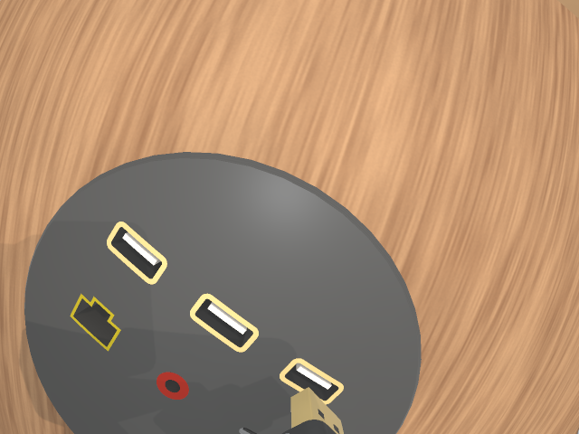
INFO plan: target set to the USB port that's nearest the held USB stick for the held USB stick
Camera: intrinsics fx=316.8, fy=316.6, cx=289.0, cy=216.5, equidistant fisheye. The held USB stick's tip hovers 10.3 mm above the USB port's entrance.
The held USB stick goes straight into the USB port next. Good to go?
No. Turn the held USB stick 16° counterclockwise, as seen from its rear end. Then slide it straight in.
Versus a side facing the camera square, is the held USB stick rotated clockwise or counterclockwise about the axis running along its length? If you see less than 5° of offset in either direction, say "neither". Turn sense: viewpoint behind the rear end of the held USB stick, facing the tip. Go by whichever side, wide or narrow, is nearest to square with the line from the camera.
counterclockwise
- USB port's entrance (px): (312, 382)
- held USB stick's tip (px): (316, 409)
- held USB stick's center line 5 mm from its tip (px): (318, 424)
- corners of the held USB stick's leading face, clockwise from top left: (289, 396), (308, 386), (341, 420), (323, 429)
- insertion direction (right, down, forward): [-0.01, -0.08, 1.00]
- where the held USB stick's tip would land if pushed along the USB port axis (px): (312, 382)
